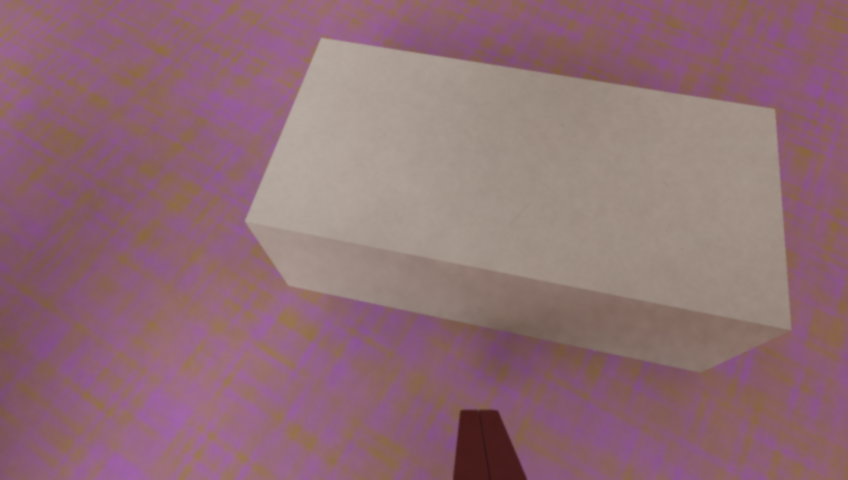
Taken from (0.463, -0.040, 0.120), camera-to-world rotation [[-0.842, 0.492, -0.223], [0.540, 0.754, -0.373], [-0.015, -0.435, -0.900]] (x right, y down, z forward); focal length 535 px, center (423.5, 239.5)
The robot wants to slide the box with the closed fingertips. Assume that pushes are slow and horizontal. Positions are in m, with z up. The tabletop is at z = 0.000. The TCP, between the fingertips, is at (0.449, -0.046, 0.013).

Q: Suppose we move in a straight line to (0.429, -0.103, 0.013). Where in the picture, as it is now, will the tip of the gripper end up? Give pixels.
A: (409, 165)

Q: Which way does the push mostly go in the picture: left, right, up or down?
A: up

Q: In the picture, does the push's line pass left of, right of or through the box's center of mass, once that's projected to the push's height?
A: Left of it

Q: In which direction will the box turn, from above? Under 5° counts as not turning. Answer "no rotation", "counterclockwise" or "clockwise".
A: clockwise

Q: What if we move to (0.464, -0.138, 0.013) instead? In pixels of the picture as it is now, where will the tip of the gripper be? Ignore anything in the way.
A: (214, 132)

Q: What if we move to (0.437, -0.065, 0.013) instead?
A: (474, 309)

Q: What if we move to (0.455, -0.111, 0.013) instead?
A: (297, 193)
